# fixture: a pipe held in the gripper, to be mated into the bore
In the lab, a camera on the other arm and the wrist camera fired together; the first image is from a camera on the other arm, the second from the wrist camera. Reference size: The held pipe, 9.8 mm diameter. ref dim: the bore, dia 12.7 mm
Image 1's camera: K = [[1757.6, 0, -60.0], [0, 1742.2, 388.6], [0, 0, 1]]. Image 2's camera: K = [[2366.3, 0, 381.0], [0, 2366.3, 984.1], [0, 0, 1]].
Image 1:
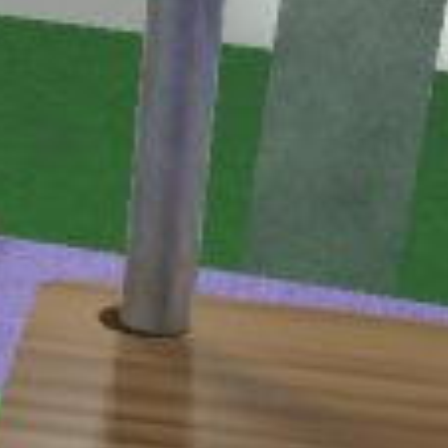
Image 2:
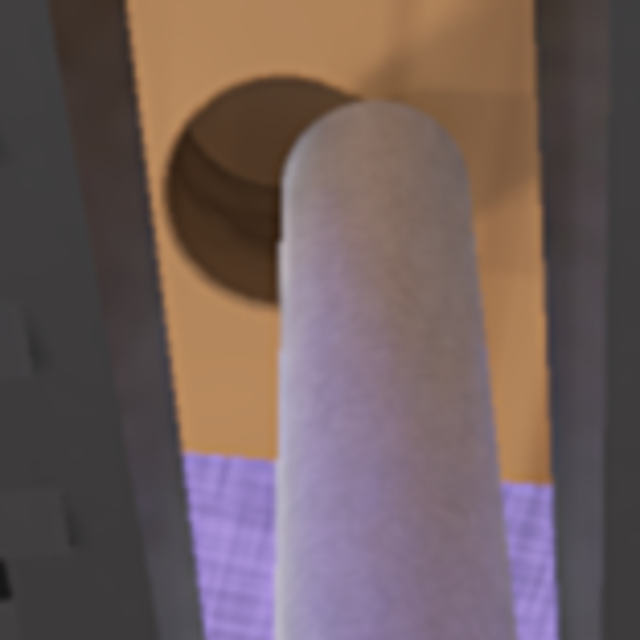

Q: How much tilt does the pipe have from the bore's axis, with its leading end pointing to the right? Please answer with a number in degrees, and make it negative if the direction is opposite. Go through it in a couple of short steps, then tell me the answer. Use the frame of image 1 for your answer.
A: Leading end at x=156, y=320
30 mm back along its center line: x=176, y=103
If it were straight, that would be at x=183, y=104
The difference has a component of 7.0 px to the left
At about 7.83 px/mm, that's 7.0 / 7.83 = 0.9 mm
Its back end leans asin(0.9 / 30) = 2° that way, so its leading end points to the right
Final answer: 2
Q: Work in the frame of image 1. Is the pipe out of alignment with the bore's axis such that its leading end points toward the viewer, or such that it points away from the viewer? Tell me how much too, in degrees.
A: 1° toward
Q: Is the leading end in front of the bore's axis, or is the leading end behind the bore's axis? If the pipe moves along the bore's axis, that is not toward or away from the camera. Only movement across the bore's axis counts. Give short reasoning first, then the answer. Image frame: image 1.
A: Image 1: leading end at x=156, y=320, bore at x=144, y=320
Image 2: leading end at x=376, y=192, bore at x=285, y=197
Let g be the gap along the axis, d the offset away from image 1's camera, and s the offset to the right in image 1
s ≈ 1.6 mm
In image 1 it looks 0.2 mm out along the axis: 0.94 g + 0.35 d = 0.2
In image 2 it looks 4.8 mm across the axis (right is positive): -0.99 d + 0.1 s = 4.8
Solving: g = 2.0 mm, d = -4.7 mm
Final answer: In front
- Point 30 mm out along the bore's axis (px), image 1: x=170, y=109
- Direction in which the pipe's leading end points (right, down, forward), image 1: [-0.04, 0.92, 0.38]
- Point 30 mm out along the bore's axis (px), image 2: x=289, y=487
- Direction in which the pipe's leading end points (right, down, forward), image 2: [-0.02, -0.69, 0.72]
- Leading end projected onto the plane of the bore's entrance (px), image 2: x=375, y=176
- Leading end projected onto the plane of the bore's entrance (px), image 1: x=154, y=333
